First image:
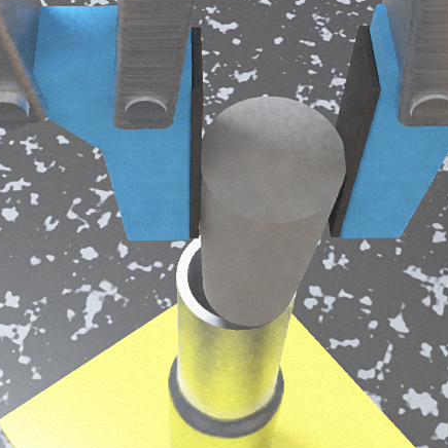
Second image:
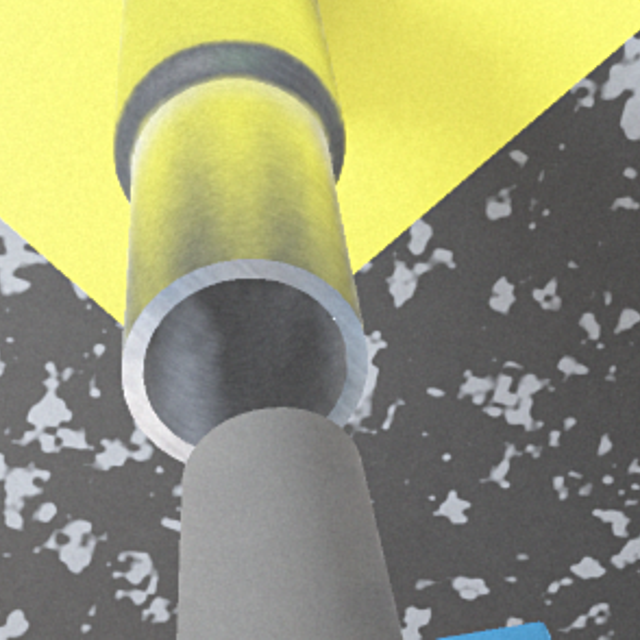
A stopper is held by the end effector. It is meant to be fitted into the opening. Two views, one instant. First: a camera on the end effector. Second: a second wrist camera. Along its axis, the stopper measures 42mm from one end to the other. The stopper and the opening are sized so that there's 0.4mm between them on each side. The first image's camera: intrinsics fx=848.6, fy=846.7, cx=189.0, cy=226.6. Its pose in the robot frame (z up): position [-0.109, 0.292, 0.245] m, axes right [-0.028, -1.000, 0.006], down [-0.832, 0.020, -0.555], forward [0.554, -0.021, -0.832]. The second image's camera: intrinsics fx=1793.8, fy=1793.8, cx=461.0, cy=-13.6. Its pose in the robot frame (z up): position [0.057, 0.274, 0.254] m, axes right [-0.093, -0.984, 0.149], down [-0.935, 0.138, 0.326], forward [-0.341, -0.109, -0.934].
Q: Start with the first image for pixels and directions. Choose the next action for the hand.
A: Swing the stopper's back end 7 degrees farther from the camera, pivoting on its leading end. Move the stopper 2.2 mm left and 6.1 mm farther from the camera. Then slide it straight in.
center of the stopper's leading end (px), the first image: [248, 282]
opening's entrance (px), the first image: [237, 275]
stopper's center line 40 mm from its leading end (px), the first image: [271, 164]
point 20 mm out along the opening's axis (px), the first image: [243, 214]
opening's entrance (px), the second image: [246, 368]
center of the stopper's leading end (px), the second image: [272, 478]
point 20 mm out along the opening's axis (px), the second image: [255, 498]
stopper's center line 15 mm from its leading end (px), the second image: [285, 606]
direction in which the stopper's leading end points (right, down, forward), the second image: [-0.16, -0.44, 0.88]
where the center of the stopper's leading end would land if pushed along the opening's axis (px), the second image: [268, 425]
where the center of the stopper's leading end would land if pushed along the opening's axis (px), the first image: [245, 305]
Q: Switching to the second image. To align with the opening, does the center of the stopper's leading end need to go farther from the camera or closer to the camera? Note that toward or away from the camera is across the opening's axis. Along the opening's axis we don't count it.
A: closer
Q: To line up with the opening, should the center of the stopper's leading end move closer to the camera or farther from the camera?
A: closer
